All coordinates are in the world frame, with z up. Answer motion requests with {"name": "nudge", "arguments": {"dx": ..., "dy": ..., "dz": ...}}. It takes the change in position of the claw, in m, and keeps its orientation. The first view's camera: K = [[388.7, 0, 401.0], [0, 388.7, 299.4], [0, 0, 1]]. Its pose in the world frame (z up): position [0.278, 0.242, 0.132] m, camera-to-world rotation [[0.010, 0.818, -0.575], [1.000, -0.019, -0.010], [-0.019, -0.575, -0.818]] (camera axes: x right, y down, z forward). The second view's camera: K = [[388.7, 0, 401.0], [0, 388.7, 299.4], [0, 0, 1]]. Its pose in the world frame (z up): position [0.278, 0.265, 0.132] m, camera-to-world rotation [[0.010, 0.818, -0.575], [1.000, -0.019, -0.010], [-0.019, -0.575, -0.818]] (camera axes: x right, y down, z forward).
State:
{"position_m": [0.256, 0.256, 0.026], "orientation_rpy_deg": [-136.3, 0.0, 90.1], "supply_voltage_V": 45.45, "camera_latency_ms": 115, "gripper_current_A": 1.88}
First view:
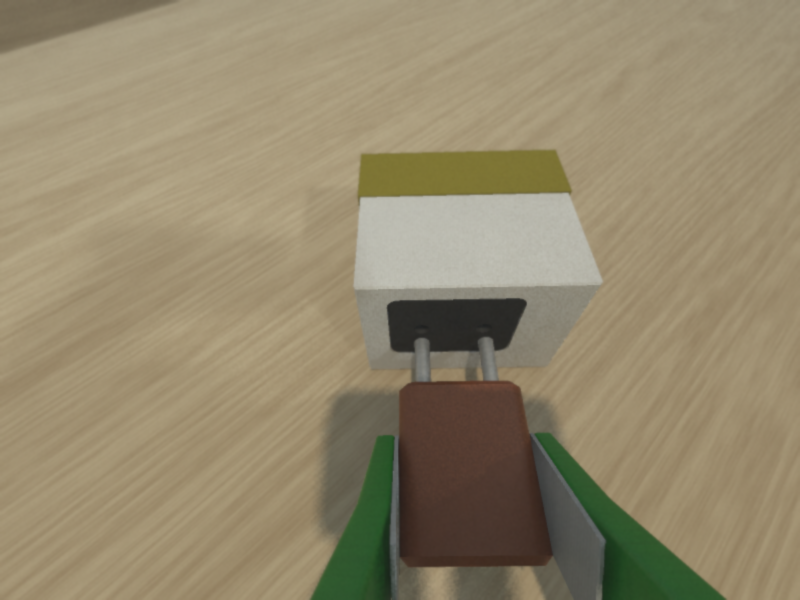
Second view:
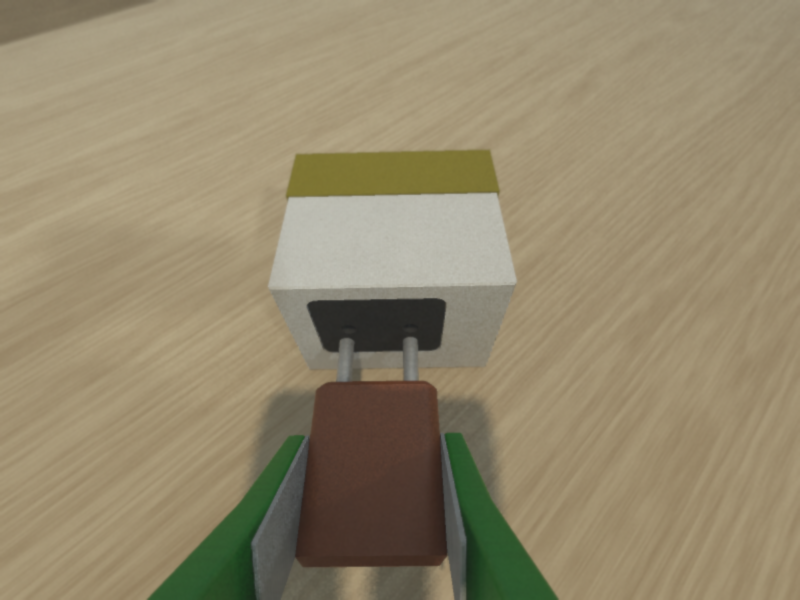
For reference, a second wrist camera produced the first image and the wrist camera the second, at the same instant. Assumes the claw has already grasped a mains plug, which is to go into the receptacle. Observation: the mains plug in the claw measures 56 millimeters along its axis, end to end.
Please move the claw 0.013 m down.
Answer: {"name": "nudge", "arguments": {"dx": 0.000, "dy": 0.000, "dz": -0.013}}
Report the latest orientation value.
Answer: [-136.3, 0.0, 90.1]
